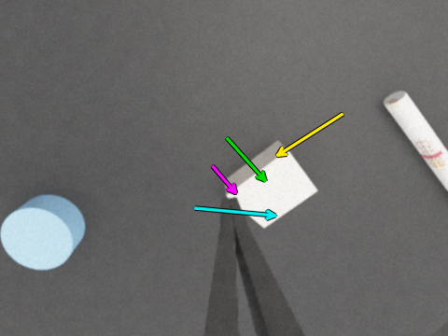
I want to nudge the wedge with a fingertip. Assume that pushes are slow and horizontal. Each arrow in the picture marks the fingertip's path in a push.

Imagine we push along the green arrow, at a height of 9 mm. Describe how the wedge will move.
It slides along with almost no turn.
